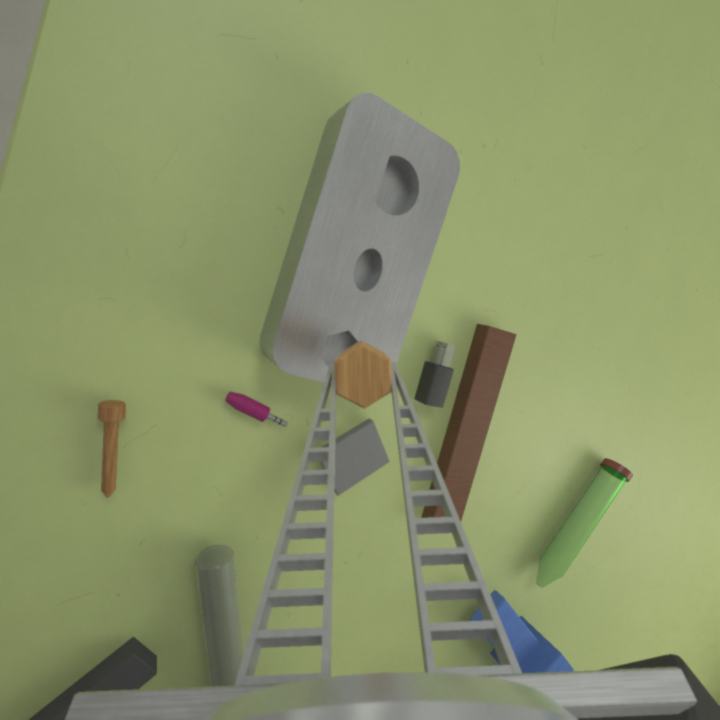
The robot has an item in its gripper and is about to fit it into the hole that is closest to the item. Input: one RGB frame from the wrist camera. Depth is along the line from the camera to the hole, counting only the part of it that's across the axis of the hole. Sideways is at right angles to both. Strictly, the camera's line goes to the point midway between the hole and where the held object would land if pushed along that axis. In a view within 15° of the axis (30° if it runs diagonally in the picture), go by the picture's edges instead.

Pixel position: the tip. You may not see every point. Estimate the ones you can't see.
(361, 365)

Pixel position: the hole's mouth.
(341, 352)

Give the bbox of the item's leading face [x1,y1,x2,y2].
[341, 343, 382, 386]

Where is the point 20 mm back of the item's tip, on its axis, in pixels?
(362, 369)

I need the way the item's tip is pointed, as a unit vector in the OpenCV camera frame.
[-0.01, -0.08, 1.00]

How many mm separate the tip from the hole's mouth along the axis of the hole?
29 mm

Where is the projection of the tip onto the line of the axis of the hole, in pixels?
(366, 363)

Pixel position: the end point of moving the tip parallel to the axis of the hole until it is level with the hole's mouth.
(337, 353)

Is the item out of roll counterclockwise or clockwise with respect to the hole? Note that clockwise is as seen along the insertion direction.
counterclockwise

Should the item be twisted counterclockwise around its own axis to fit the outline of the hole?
no

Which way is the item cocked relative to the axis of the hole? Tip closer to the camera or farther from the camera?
farther

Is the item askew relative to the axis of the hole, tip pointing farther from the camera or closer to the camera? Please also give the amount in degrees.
26 degrees farther

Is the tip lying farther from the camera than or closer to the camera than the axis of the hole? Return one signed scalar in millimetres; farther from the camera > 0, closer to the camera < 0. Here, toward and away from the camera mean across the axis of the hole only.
-2

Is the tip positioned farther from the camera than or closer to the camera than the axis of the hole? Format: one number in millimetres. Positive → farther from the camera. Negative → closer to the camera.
-2
